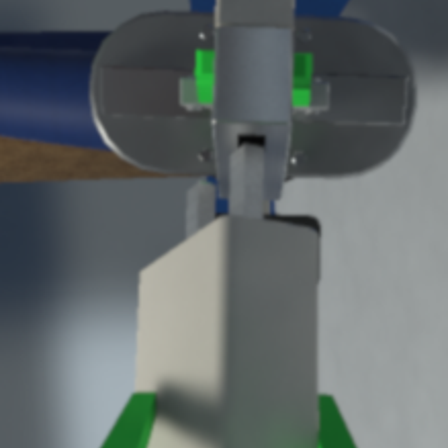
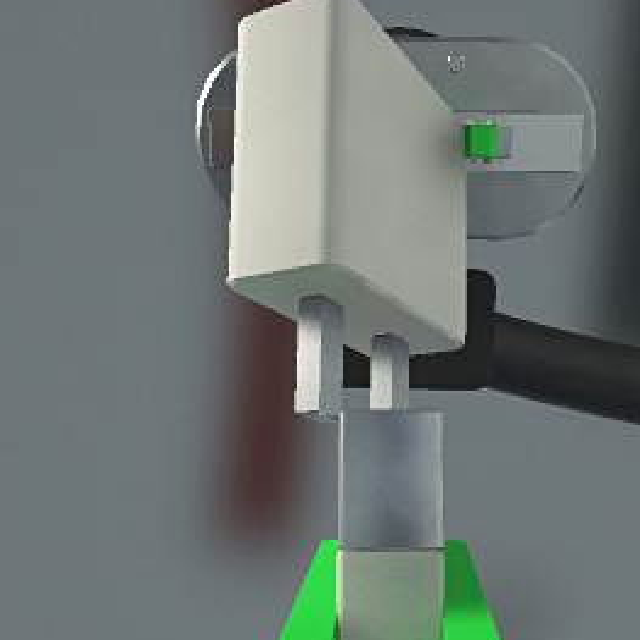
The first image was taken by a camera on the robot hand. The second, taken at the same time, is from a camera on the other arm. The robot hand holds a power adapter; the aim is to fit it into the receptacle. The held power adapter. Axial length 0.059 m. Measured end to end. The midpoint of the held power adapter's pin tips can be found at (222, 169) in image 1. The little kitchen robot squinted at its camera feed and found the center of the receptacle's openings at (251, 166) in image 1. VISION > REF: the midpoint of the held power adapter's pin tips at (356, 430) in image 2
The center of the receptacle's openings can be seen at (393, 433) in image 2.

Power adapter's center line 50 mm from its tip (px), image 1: (217, 413)
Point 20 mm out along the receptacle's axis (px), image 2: (393, 312)
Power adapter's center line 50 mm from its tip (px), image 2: (362, 133)
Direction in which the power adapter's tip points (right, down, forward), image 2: [-0.01, 0.99, -0.14]
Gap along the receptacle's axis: 0.2 mm
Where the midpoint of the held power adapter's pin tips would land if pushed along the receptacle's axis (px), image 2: (356, 432)
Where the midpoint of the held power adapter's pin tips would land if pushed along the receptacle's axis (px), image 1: (222, 168)
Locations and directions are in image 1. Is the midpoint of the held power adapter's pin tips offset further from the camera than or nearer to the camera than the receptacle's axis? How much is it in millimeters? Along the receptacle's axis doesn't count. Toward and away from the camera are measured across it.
Further, 1.4 mm
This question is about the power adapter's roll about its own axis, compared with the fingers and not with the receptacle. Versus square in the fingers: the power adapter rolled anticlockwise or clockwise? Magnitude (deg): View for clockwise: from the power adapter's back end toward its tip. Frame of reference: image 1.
Clockwise, 27 degrees
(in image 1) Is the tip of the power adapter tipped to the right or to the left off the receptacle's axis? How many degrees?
Left, 1 degree
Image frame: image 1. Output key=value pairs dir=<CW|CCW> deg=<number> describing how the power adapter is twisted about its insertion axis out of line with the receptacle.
dir=CW deg=27
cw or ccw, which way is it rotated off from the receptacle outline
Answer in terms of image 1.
cw
